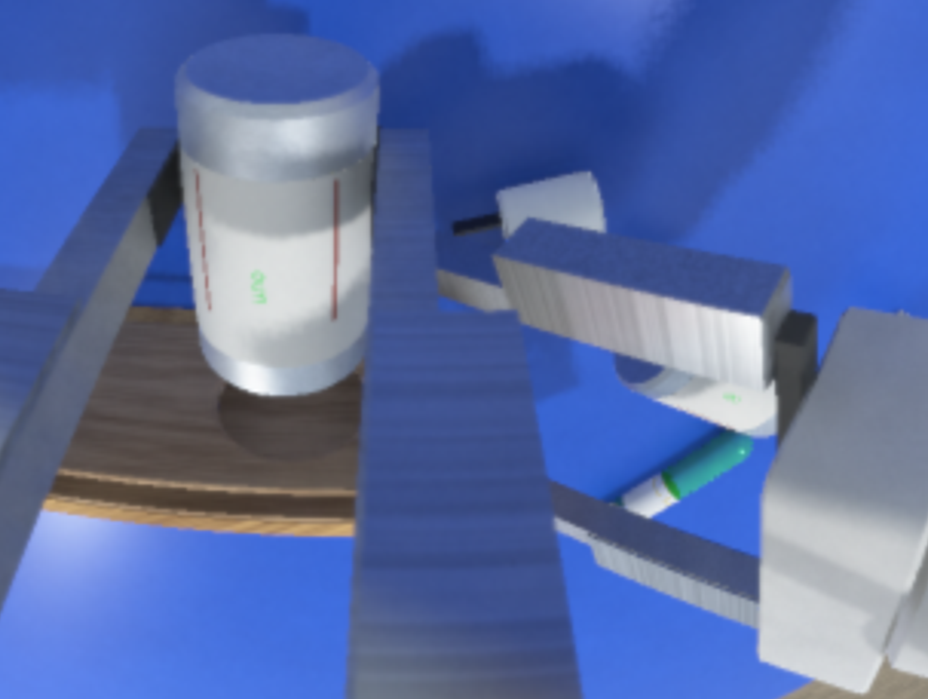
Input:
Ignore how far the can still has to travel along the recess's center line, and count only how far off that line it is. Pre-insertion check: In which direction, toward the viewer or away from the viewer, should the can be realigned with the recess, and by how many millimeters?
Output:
Away from the viewer, 13.4 mm
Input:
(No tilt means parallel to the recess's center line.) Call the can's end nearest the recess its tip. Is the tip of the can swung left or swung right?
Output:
It's swung left.
